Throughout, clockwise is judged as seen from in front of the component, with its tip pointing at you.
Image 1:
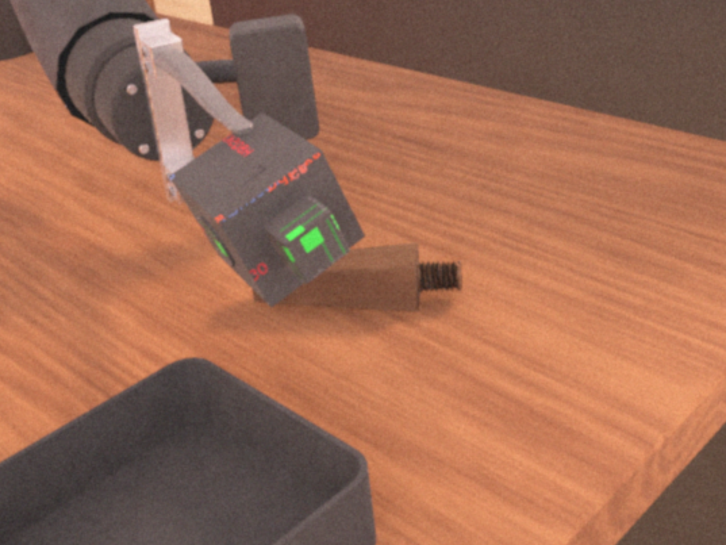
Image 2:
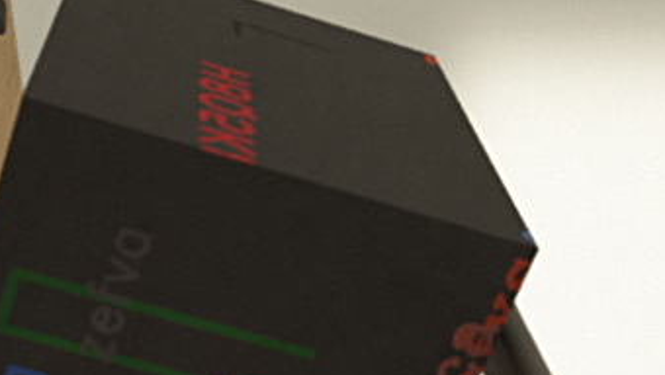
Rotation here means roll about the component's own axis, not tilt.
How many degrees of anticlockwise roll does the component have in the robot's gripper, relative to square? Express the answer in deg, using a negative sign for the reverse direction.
19
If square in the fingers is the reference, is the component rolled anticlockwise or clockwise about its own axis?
Anticlockwise
